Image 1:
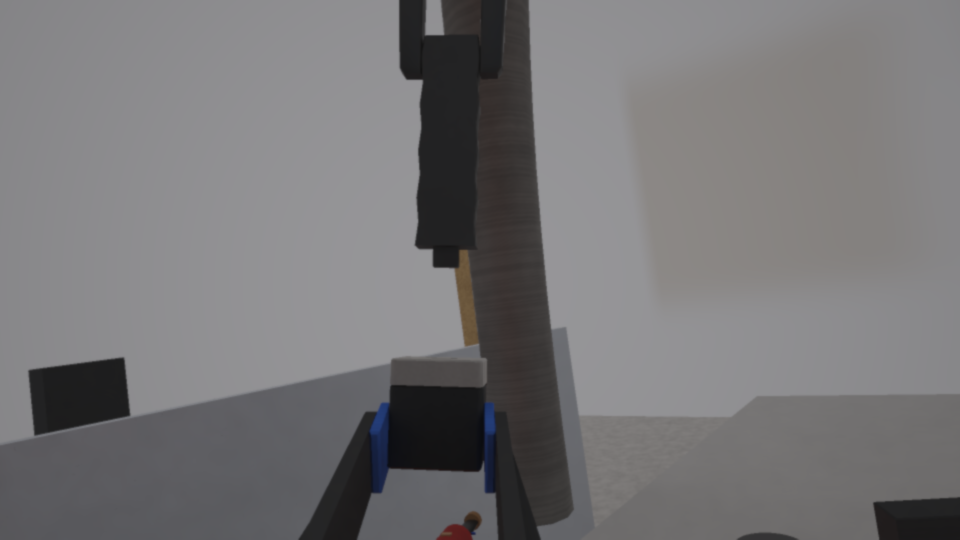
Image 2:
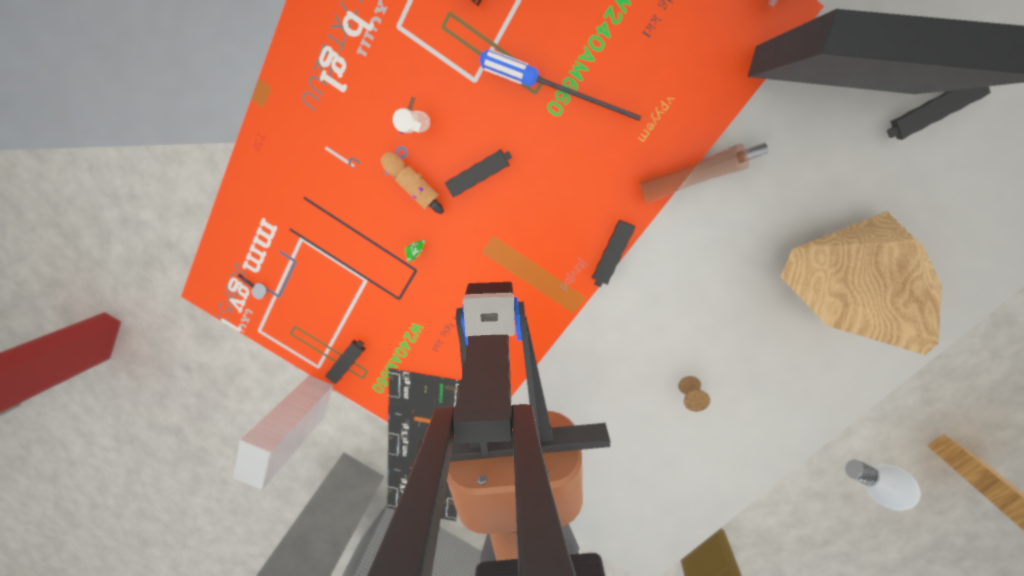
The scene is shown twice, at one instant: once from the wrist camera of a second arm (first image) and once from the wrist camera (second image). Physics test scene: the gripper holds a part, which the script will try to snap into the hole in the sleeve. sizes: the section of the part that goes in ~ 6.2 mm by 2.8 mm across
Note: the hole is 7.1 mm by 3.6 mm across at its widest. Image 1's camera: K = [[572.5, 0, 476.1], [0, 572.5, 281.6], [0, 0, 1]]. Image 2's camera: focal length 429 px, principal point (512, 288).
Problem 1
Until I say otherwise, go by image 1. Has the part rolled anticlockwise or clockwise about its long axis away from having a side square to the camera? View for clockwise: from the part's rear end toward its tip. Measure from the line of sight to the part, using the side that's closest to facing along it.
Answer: clockwise
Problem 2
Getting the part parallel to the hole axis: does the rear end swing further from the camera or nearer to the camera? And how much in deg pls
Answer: 0 degrees
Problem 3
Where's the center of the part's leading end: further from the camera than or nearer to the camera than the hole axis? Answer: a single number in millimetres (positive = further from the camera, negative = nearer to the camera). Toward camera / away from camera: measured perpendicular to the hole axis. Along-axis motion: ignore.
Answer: 0.0
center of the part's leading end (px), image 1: (445, 267)
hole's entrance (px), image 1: (441, 358)
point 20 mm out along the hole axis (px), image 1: (443, 274)
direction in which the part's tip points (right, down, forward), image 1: [-0.02, 0.99, -0.10]
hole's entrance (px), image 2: (489, 317)
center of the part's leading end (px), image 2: (488, 338)
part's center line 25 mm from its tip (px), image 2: (486, 369)
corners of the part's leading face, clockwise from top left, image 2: (480, 334), (497, 334), (497, 341), (480, 341)
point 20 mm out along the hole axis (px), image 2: (487, 336)
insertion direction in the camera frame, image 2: [-0.02, -0.28, 0.96]
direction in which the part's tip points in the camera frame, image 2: [-0.02, -0.28, 0.96]
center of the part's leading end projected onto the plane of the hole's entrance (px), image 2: (490, 317)
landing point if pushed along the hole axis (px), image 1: (443, 358)
